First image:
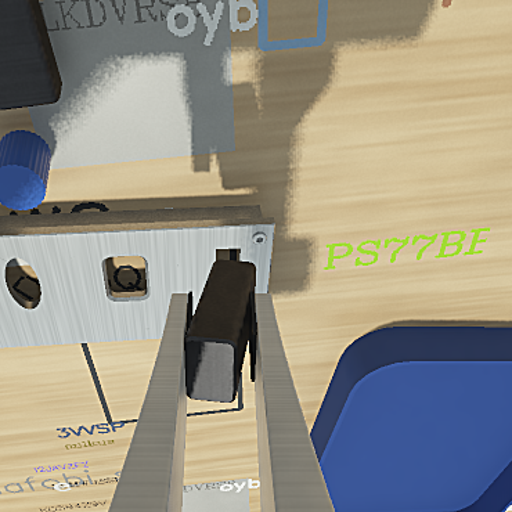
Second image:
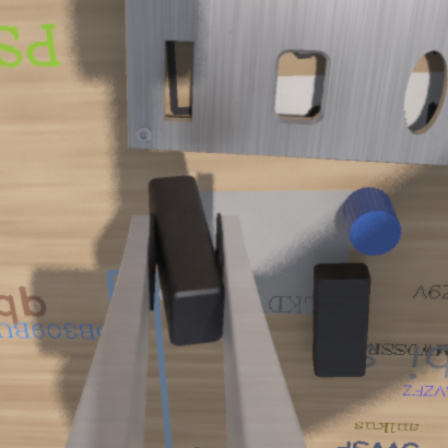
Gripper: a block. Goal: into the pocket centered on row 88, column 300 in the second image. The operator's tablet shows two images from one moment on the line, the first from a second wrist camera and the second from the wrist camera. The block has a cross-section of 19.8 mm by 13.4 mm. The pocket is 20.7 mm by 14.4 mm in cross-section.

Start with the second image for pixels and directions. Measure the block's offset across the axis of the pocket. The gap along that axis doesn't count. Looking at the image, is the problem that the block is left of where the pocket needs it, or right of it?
It's left of it.
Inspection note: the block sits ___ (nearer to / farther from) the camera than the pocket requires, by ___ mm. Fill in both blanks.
Farther from, 26.2 mm
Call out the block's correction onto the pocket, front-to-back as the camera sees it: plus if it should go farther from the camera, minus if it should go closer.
-26.2 mm
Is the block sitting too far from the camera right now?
Yes
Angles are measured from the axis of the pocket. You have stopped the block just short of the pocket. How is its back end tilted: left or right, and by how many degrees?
Right, 15°
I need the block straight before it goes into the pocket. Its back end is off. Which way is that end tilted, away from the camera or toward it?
Away from the camera.
